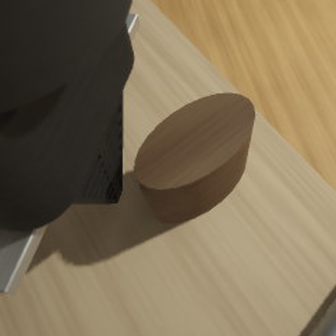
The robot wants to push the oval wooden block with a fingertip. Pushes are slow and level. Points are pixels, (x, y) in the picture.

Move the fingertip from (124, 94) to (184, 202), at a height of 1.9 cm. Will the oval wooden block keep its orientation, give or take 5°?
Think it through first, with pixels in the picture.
In the picture, it goes mostly down.
The center of mass is at (198, 160).
The push's line passes left of the center of mass.
Pushing down, left of the center of mass, turns it counterclockwise.
Answer: No
